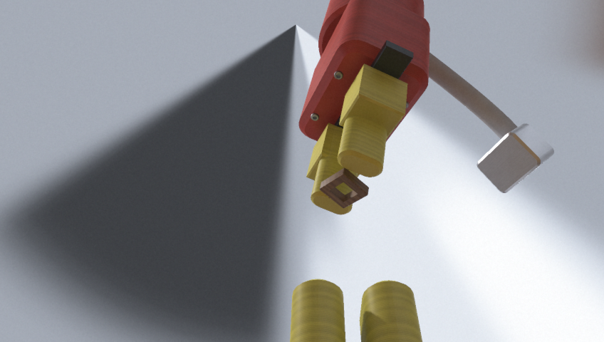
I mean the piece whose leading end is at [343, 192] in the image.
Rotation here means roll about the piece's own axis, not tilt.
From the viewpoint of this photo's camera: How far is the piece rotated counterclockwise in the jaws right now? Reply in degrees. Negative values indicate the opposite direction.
-20

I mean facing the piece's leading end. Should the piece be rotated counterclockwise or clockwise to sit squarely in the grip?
counterclockwise

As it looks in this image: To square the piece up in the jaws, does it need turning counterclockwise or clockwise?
counterclockwise

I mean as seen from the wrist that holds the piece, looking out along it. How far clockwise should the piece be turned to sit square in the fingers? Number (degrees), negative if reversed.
20

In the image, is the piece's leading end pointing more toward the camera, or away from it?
toward
